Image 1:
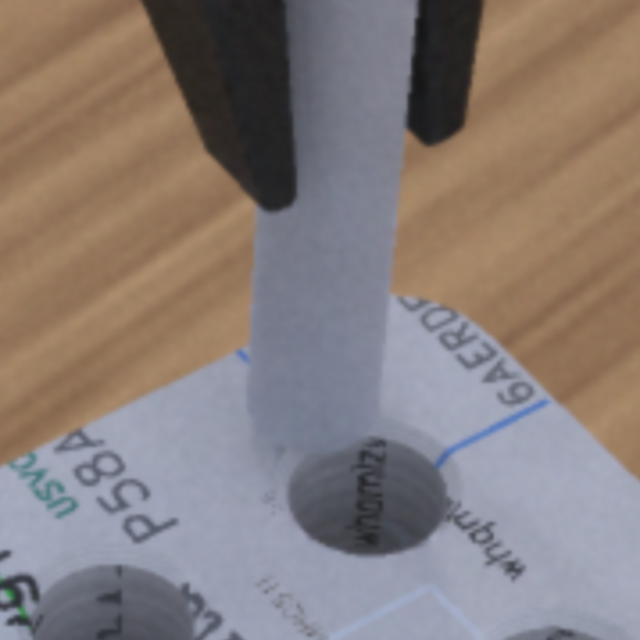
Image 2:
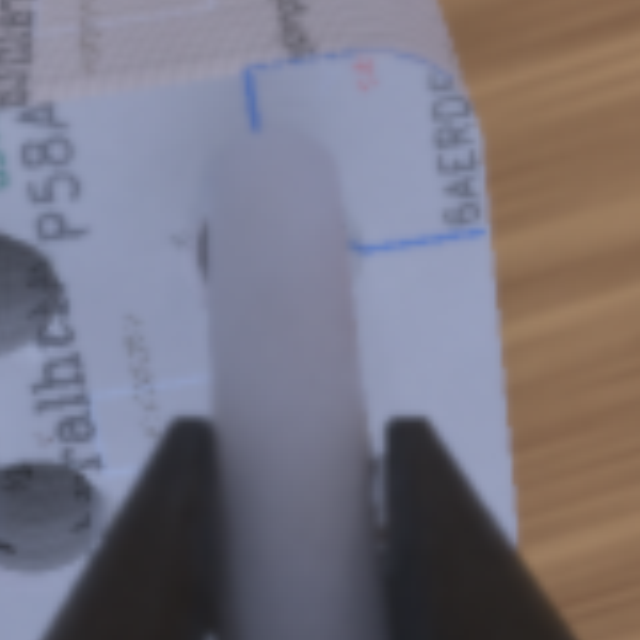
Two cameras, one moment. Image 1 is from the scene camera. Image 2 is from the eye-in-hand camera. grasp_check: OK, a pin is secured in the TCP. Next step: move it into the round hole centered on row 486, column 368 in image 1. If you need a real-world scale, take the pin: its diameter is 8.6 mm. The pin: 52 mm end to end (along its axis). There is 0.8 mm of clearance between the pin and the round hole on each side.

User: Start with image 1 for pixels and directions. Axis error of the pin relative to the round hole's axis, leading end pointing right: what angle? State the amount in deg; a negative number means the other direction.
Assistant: -1
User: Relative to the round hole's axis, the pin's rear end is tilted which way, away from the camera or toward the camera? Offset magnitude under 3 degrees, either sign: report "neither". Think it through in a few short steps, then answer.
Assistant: Leading end at (312, 409)
30 mm back along its center line: (334, 95)
If it were straight, that would be at (329, 60)
The difference has a component of 33.1 px toward the camera
At about 11.44 px/mm, that's 33.1 / 11.44 = 2.9 mm
Its rear end leans asin(2.9 / 30) = 6° that way, so its leading end points away from the camera
=> toward
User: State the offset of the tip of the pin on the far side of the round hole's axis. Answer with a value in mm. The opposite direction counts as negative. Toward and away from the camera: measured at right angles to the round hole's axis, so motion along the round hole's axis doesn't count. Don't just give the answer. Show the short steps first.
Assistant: Image 1: leading end at (312, 409), round hole at (368, 486)
Image 2: leading end at (272, 172), round hole at (274, 258)
Let g be the gap along the axis, d the offset away from image 1's camera, and s the offset to the right in image 1
s ≈ -3.8 mm
In image 1 it looks 4.7 mm out along the axis: 0.68 g + 0.74 d + 0.01 s = 4.7
In image 2 it looks -5.4 mm out along the axis: 0.6 g - 0.64 d + 0.49 s = -5.4
Solving: g = 0.5 mm, d = 6.0 mm
=> +6.0
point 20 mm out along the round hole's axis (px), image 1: (382, 261)
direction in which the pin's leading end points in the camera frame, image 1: [-0.02, 0.59, 0.81]
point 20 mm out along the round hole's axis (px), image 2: (302, 472)
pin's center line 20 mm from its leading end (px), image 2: (287, 403)
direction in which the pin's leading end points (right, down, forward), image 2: [-0.06, -0.48, 0.87]
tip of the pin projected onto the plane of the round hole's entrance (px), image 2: (271, 168)
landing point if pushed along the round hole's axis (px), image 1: (311, 414)
